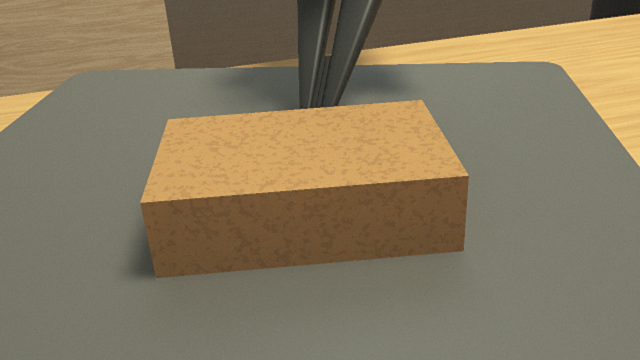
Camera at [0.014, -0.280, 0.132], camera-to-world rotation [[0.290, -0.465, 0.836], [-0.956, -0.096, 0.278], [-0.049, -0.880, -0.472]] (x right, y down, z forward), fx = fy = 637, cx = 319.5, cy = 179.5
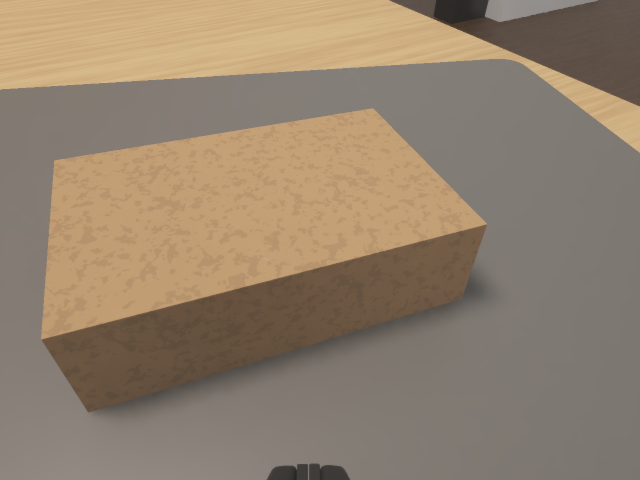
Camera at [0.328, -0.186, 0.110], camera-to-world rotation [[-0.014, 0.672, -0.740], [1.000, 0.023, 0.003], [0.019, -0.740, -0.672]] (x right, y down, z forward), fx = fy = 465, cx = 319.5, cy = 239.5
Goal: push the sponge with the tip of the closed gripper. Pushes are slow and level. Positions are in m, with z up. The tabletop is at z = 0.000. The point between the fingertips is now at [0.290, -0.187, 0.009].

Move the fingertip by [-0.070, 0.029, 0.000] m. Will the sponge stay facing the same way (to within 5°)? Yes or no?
No

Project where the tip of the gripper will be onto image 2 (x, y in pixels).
[407, 248]

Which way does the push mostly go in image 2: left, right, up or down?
up
